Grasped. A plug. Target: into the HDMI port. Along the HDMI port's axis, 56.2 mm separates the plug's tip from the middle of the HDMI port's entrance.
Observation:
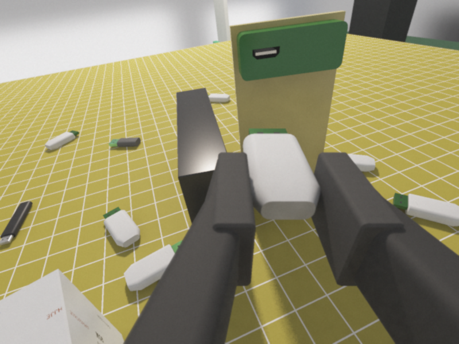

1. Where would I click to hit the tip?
[266, 133]
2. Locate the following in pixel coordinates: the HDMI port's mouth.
[266, 53]
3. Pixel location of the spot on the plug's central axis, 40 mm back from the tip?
[285, 202]
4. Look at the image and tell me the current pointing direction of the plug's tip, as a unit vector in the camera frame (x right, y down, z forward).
[0.00, -0.57, 0.82]
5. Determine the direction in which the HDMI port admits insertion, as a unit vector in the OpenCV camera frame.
[-0.10, -0.60, 0.80]
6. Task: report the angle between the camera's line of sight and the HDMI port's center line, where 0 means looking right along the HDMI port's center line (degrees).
17.3 degrees
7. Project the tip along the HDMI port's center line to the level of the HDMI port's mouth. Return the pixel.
[245, 86]
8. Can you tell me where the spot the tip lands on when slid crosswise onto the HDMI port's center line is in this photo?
[301, 87]
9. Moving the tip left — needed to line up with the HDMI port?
no
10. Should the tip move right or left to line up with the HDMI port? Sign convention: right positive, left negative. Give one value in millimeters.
+11
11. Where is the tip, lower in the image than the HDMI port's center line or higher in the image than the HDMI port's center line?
lower
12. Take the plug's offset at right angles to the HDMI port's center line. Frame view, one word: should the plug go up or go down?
up
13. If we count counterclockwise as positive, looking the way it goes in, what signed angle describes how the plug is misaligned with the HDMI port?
-6.0°
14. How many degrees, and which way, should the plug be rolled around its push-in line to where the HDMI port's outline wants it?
6.0° counterclockwise.
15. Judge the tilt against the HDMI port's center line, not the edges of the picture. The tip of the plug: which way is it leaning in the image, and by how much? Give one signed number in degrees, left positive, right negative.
-5.8°
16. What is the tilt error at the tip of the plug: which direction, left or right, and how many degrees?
Right, 5.8°
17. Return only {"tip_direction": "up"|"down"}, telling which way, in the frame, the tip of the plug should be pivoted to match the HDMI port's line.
{"tip_direction": "up"}
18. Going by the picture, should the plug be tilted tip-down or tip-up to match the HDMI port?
tip-up
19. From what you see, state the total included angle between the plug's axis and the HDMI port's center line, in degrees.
6.2 degrees
